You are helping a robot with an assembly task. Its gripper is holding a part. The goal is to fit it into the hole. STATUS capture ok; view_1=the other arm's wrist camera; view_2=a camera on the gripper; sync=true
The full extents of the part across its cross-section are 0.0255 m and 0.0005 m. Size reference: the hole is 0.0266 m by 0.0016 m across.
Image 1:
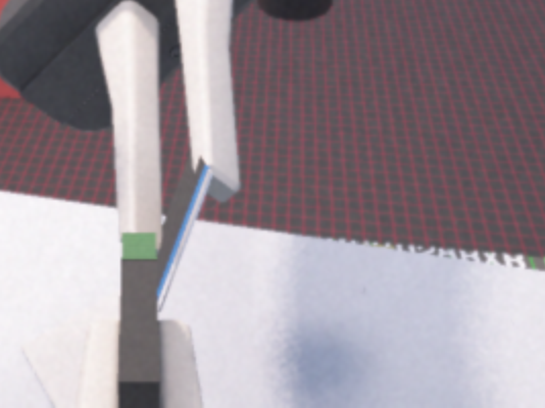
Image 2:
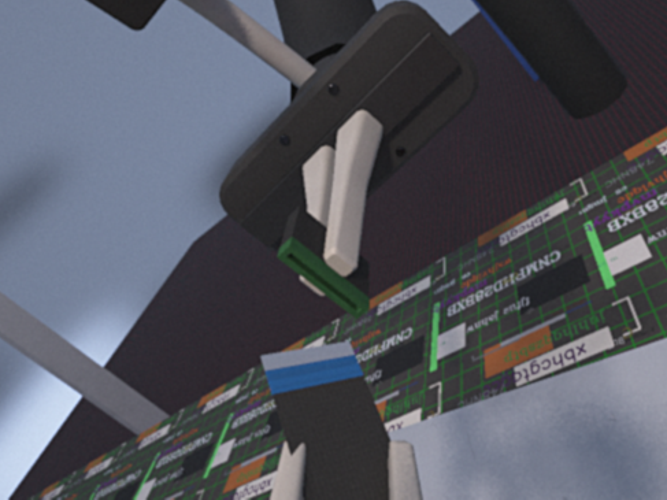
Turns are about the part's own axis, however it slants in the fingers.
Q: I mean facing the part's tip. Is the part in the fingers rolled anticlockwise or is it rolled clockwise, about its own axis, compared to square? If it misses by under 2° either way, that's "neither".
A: anticlockwise
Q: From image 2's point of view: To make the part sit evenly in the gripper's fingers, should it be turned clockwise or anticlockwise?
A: anticlockwise
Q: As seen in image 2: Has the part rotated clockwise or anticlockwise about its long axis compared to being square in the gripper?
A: clockwise
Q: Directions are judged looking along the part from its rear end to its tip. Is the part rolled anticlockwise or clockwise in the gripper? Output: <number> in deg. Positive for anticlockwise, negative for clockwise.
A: -25
